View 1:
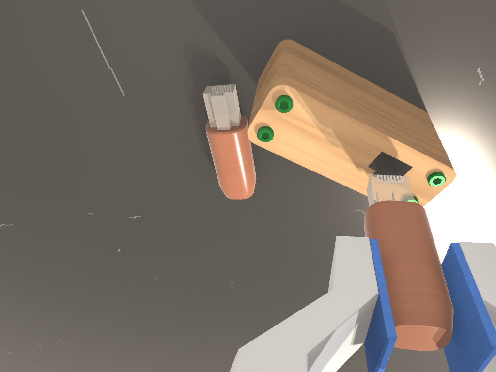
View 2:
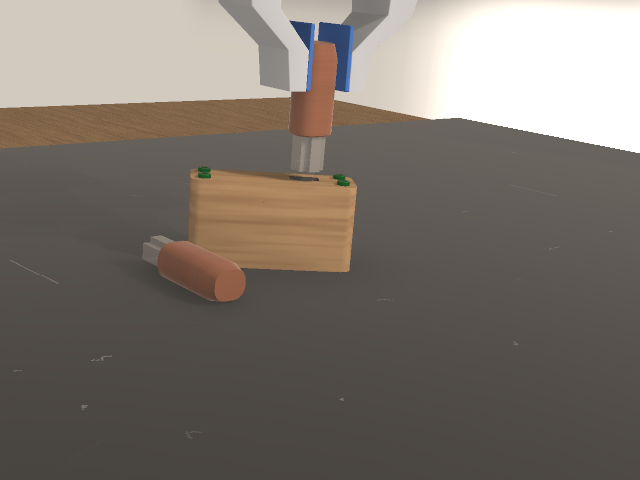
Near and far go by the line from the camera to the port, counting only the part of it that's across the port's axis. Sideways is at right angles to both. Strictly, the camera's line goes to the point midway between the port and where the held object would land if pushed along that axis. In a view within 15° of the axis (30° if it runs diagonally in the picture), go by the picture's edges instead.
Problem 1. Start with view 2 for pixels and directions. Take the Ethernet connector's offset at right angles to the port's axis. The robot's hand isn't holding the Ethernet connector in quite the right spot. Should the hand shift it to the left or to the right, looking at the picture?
It should shift it to the left.

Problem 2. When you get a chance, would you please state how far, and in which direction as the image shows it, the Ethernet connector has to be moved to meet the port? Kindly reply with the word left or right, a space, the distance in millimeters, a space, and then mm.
left 0.8 mm

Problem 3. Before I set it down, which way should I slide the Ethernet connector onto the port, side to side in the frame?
Left

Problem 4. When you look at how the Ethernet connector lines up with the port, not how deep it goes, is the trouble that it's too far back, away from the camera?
No

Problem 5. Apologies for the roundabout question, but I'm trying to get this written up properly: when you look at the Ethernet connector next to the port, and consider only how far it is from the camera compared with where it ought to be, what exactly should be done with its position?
Move it farther from the camera

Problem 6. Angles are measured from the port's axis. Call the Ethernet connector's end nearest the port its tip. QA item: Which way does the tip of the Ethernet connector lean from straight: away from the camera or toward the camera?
The tip leans 2° away from the camera.

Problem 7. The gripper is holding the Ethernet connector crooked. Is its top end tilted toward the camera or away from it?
toward

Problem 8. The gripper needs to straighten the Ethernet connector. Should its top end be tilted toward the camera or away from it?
away
